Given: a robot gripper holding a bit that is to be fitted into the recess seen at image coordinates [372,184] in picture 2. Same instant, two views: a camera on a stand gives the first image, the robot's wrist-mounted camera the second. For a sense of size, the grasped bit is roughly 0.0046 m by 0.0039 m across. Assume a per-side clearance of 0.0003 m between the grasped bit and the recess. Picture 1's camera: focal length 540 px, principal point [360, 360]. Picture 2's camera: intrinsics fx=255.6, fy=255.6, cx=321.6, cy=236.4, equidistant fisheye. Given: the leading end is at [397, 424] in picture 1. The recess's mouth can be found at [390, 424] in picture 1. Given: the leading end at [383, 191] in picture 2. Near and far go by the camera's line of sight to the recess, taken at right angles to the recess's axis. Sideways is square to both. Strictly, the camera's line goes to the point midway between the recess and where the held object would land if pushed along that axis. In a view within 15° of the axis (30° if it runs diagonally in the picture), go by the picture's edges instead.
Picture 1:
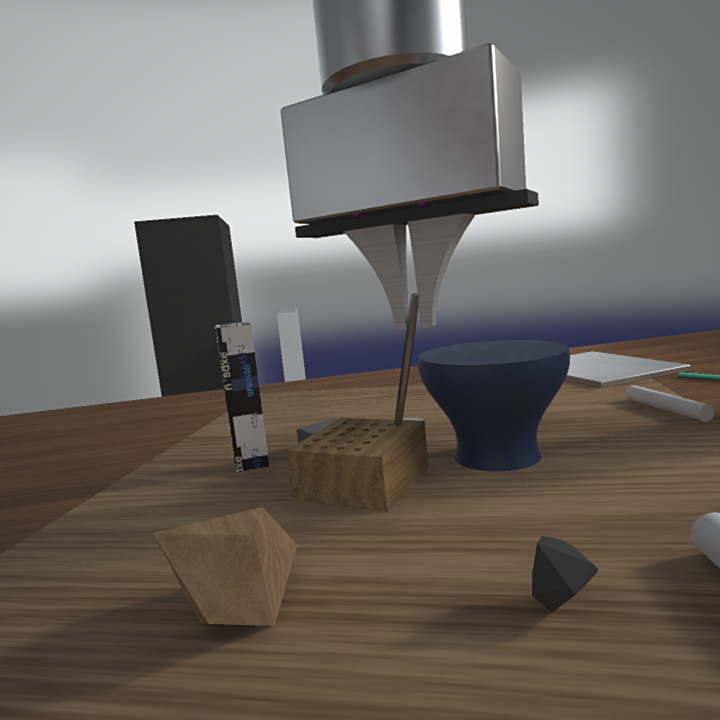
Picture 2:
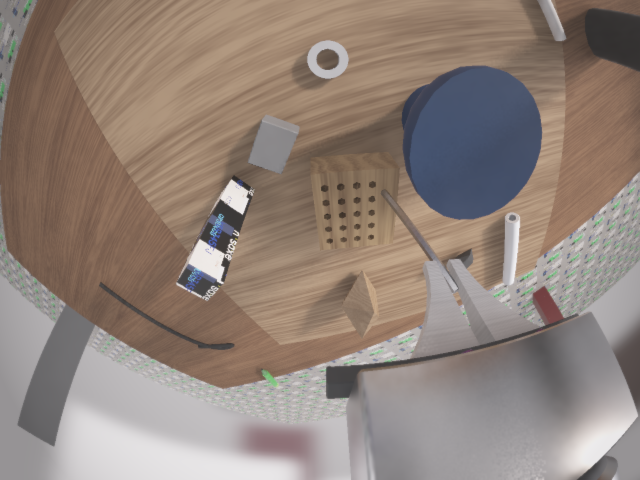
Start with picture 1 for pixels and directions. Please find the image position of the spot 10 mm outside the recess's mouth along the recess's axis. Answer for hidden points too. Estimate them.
[388, 407]
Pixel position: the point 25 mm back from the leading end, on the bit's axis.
[403, 384]
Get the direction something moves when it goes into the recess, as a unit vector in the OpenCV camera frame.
[0.10, 0.98, 0.16]
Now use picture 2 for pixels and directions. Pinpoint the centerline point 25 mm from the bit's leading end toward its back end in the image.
[404, 219]
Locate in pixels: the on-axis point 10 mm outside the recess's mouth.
[375, 192]
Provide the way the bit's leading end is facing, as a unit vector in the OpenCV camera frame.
[-0.34, -0.71, 0.62]
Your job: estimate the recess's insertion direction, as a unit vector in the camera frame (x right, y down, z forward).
[-0.04, -0.64, 0.77]
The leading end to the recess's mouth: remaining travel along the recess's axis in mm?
1.7 mm
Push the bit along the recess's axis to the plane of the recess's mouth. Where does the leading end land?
[382, 190]
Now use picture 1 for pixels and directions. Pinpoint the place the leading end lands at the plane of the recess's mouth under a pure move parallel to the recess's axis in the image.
[398, 427]
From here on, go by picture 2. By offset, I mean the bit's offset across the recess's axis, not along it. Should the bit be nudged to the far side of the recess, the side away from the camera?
No
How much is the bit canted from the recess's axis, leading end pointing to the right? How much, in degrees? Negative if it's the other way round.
-11
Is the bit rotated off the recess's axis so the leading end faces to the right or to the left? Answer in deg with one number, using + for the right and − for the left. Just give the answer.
-11
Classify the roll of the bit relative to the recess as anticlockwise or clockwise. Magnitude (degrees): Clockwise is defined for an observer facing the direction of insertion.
Can't tell exactly from this view: probably between 30 deg clockwise and 6 deg anticlockwise. A closer look or another angle would help.
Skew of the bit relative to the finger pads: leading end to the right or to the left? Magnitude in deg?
Left, 18 deg
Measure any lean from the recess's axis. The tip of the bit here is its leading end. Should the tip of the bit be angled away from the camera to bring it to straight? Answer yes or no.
yes
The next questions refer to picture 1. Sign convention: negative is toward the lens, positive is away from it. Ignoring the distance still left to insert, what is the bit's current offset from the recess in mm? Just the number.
-6.8
